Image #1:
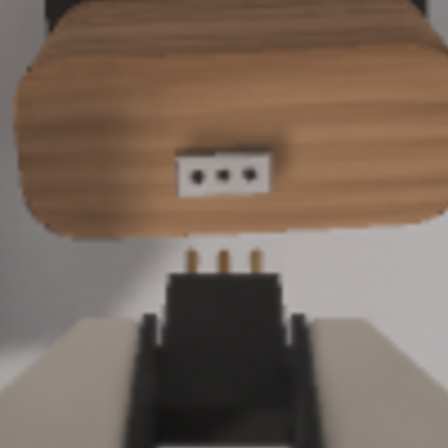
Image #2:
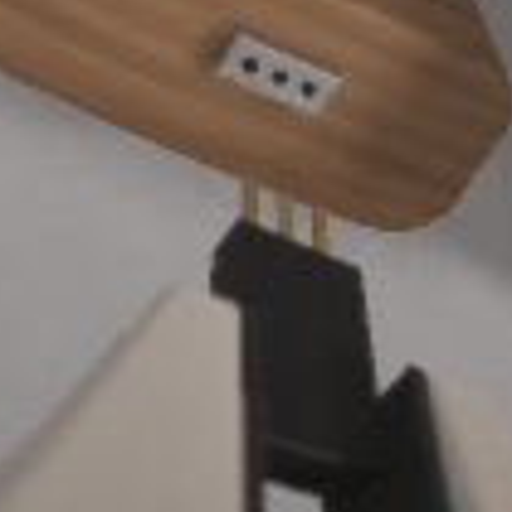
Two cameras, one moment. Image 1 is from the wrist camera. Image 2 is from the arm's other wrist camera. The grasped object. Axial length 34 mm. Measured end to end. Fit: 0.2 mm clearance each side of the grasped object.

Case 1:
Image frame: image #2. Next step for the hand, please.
Turn the grasped object 2.7° counterclockwise, as seen from its back end. Then push it straight in.
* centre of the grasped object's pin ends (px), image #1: (223, 254)
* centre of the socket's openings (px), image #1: (223, 176)
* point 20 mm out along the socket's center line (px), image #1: (223, 240)
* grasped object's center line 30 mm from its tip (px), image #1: (223, 405)
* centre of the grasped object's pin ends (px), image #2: (284, 199)
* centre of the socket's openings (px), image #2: (278, 78)
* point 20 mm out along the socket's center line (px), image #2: (282, 179)
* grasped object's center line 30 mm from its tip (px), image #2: (295, 434)
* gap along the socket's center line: 23.5 mm
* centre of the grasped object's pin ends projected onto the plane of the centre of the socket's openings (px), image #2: (279, 78)
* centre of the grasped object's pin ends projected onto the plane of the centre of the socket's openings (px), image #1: (223, 177)
